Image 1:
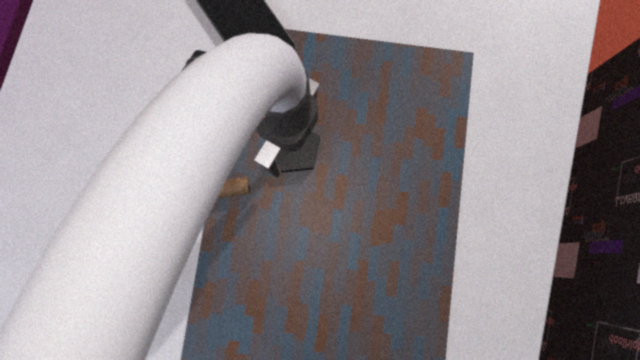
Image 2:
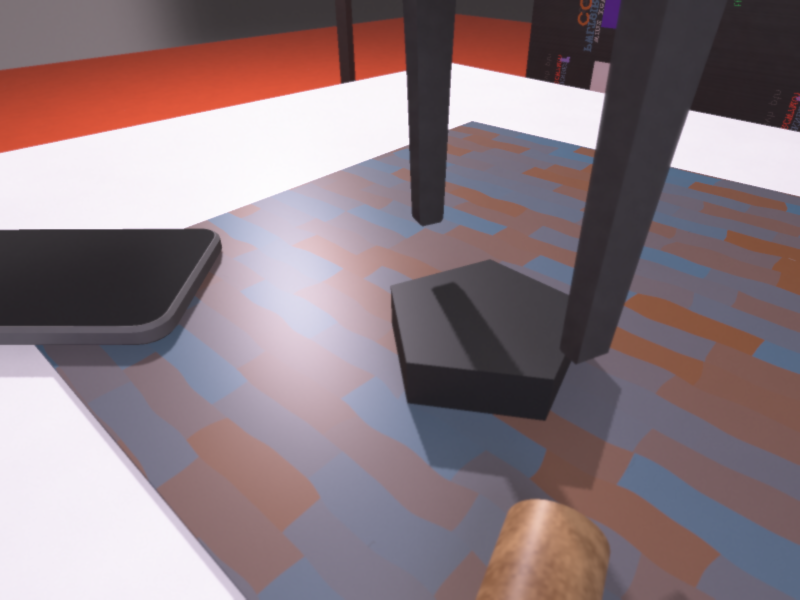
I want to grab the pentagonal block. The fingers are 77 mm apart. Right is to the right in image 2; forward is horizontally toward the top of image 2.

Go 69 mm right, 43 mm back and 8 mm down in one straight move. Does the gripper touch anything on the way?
No
